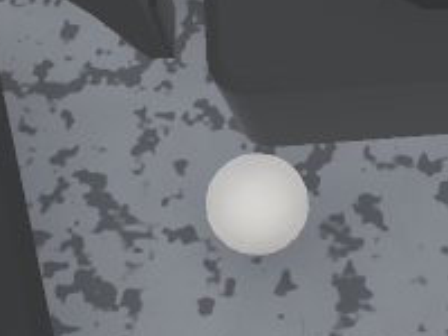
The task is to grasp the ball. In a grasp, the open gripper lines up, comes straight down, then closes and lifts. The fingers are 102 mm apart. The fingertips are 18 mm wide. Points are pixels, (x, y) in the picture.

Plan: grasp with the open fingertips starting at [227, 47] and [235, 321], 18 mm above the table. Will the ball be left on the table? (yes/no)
no
